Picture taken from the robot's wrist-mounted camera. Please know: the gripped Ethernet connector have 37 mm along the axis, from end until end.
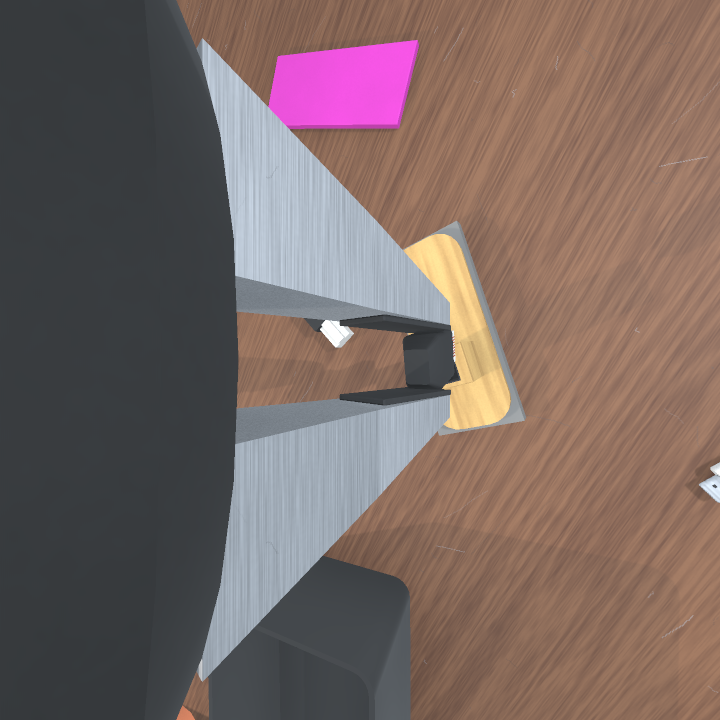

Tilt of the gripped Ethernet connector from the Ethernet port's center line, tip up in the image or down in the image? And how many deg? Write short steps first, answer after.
Tip at (446, 345)
30 mm back along its center line: (423, 362)
If it were straight, that would be at (418, 348)
The difference has a component of 14.2 px down in the image
At about 3.28 px/mm, that's 14.2 / 3.28 = 4.3 mm
Its tail end leans asin(4.3 / 30) = 8° that way, so its tip points up in the image
Answer: Up, 8°

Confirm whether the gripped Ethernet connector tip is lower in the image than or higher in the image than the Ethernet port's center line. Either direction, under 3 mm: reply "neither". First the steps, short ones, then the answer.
Tip at (446, 345), Ethernet port at (446, 367)
Gap along the axis ≈ 7.6 mm
Pushed straight in, it lands at (451, 345)
Its miss has a component of 21.0 px up in the image
Scale that way ≈ 2.44 px/mm
Offset = 21.0 / 2.44 = 8.6 mm
Answer: Higher

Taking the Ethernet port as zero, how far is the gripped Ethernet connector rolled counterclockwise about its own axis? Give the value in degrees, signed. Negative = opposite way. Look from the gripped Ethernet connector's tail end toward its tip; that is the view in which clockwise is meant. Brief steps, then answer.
Across its tip, its midline runs from (445, 330) to (447, 360)
Matched to the Ethernet port, that would run from (441, 331) to (451, 359)
So it's rolled about 17° clockwise
Answer: -17

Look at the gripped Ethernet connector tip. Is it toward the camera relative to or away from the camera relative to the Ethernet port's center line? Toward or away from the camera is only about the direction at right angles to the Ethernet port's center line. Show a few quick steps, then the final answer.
Tip at (446, 345), Ethernet port at (446, 367)
Gap along the axis ≈ 7.6 mm
Pushed straight in, it lands at (451, 345)
Its miss has a component of 9.7 px toward the camera
Scale that way ≈ 2.44 px/mm
Offset = 9.7 / 2.44 = 4.0 mm
Answer: Toward

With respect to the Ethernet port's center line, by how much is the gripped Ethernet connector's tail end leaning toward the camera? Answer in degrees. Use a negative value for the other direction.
1
